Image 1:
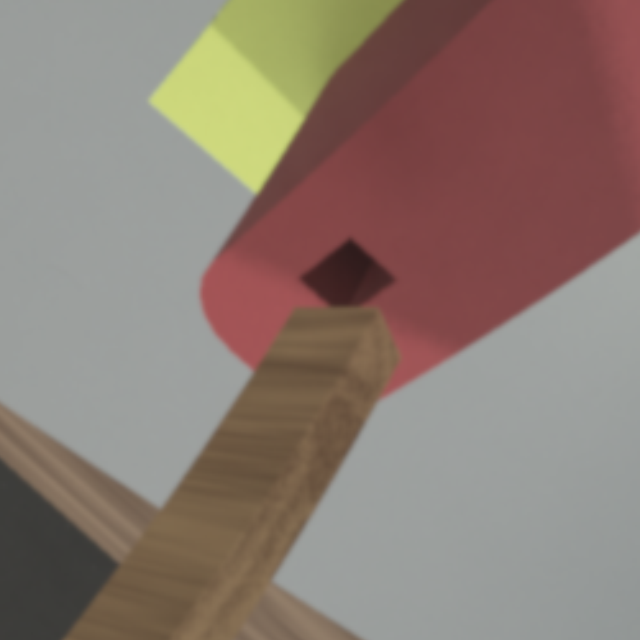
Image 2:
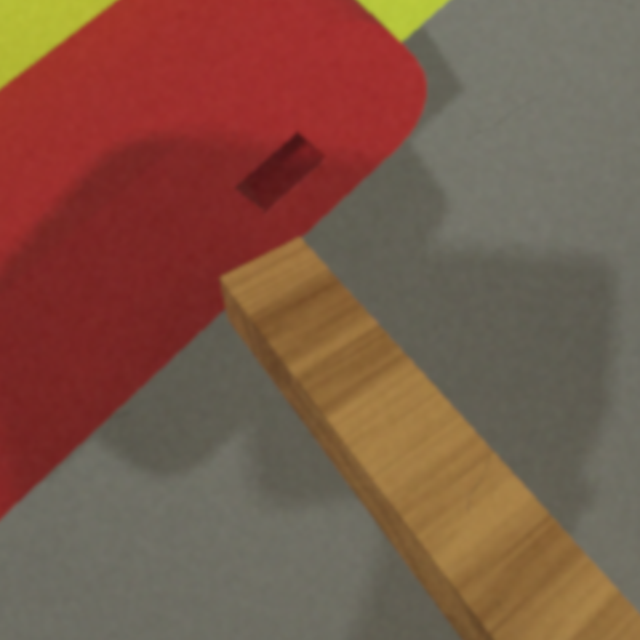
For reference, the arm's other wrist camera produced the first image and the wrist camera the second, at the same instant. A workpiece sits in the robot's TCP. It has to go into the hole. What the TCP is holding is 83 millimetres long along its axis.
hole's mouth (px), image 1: (346, 279)
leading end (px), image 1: (347, 332)
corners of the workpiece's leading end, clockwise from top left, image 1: (294, 306), (378, 307), (401, 357), (319, 355)
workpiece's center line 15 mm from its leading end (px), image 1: (251, 490)
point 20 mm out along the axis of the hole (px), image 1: (241, 461)
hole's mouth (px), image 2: (282, 173)
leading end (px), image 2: (264, 277)
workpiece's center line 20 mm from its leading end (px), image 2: (372, 409)
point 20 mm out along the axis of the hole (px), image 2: (366, 291)
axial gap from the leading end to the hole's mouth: 9.8 mm
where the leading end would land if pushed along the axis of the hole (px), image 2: (229, 219)
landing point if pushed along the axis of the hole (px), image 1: (392, 245)
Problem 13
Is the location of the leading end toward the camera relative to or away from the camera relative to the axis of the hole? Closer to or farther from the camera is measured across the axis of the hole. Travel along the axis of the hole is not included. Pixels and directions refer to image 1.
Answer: toward
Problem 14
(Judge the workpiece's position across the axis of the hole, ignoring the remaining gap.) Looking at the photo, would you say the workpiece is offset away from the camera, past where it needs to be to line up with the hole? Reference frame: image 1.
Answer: No
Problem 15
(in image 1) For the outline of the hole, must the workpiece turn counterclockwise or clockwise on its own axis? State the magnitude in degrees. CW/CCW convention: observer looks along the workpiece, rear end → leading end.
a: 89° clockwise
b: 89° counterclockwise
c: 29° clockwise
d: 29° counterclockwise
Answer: d
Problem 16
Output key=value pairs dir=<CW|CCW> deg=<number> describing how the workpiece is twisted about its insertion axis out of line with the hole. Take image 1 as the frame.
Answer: dir=CW deg=29
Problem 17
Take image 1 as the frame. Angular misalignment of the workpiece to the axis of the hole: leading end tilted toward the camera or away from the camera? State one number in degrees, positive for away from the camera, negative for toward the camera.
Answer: -4
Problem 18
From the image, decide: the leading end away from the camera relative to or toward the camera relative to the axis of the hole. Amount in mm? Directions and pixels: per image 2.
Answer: 1.3 mm away
